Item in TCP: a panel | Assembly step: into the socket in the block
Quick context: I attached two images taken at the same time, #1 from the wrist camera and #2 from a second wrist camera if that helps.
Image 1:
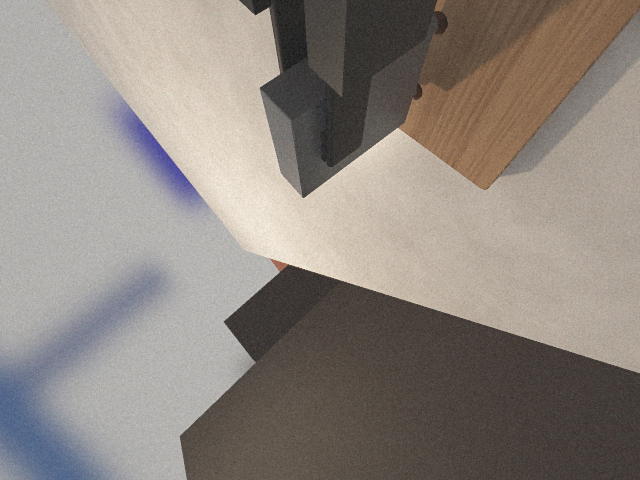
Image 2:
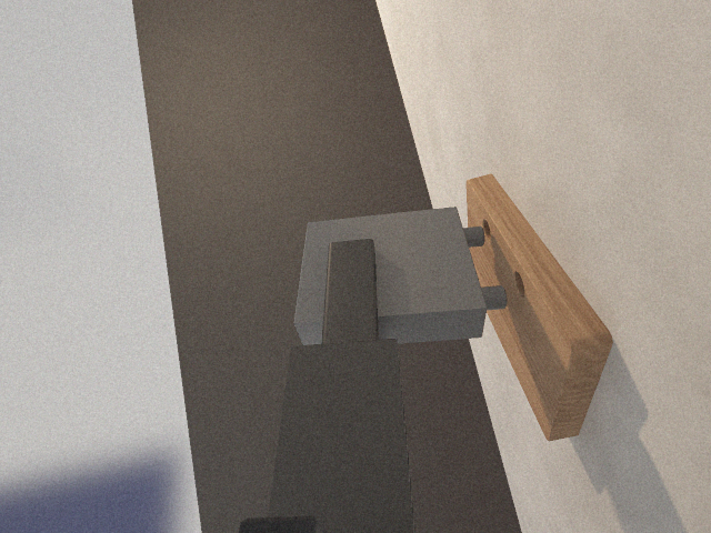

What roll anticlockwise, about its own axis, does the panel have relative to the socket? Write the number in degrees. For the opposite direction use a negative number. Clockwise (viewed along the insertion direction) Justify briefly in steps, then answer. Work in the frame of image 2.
Across its leading end, its midline runs from (480,229) to (507,305)
Matched to the socket, that would run from (480,231) to (507,304)
So it's rolled about 2° clockwise
Final answer: -2
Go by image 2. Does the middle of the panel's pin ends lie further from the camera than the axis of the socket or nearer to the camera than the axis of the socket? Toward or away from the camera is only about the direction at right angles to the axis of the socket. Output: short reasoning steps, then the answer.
Image 2: leading end at (492,264), socket at (501,254)
Image 1: leading end at (419,57), socket at (424,60)
Let g be the gap along the axis, d the offset away from image 2's camera, and s the offset downward in image 2
s ≈ 2.8 mm
In image 2 it looks 4.2 mm out along the axis: 0.96 g + 0.28 d = 4.2
In image 1 it looks -2.3 mm across the axis (down is positive): 0.97 d + 0.23 s = -2.3
Solving: g = 5.3 mm, d = -3.0 mm
Final answer: Nearer
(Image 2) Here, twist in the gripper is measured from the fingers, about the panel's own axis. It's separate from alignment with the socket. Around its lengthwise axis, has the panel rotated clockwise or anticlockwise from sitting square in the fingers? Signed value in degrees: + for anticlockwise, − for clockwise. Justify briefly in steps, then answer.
Across its leading end, its midline runs from (480,229) to (507,305)
Square in the fingers, that would run from (480,229) to (507,305)
So it's rolled about 0°
Final answer: 0
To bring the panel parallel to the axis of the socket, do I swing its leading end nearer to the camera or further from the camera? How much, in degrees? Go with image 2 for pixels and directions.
1° further
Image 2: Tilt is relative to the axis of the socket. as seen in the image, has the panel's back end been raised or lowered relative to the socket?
it's been raised.
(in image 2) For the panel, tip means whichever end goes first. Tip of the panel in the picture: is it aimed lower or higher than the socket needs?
lower
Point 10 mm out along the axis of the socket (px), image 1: (411,70)
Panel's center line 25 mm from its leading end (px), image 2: (429,269)
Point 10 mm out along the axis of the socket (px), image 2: (477,260)
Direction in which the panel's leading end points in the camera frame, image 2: [0.99, -0.09, -0.09]
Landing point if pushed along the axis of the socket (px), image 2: (505,261)
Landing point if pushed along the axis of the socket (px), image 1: (427,51)
